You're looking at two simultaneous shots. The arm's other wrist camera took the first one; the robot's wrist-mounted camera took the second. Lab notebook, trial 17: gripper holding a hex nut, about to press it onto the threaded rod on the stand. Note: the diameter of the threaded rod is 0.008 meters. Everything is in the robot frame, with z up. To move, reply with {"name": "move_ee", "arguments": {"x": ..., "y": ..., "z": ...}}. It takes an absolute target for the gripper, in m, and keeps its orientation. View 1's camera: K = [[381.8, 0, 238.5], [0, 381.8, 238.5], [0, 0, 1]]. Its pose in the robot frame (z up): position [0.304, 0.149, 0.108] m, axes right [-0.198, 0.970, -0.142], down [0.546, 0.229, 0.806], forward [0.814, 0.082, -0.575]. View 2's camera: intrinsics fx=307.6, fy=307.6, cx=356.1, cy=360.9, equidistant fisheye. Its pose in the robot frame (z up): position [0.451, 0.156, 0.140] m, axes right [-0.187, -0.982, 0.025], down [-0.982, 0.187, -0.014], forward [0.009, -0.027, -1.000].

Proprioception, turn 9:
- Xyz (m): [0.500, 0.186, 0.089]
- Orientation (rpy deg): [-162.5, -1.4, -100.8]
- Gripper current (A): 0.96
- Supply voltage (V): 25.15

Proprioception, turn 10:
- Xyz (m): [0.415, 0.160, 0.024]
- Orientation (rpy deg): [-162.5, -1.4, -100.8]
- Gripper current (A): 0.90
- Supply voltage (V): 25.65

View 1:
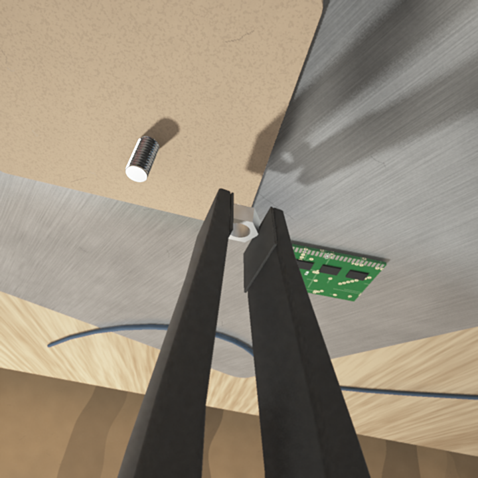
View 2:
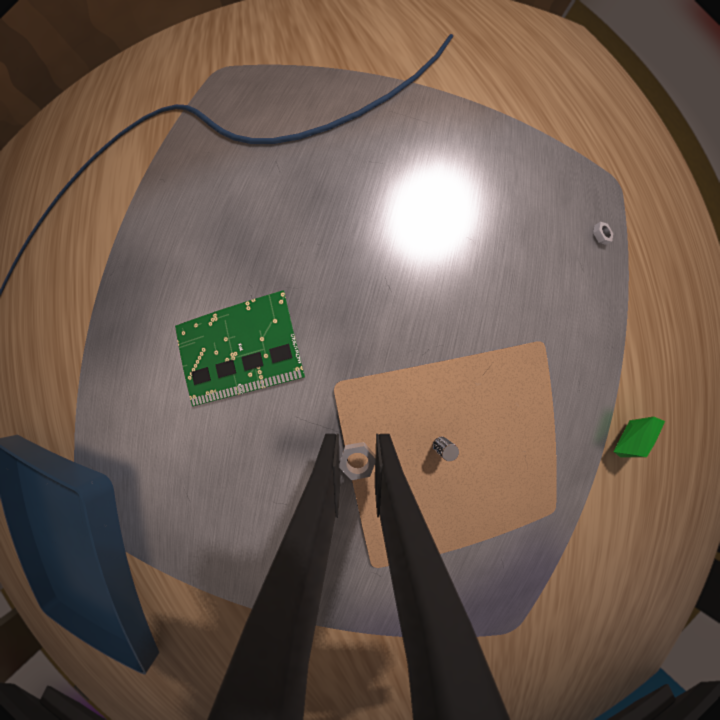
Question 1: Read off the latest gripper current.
0.90 A

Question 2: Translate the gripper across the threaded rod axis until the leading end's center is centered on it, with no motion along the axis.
{"name": "move_ee", "arguments": {"x": 0.408, "y": 0.121, "z": 0.024}}
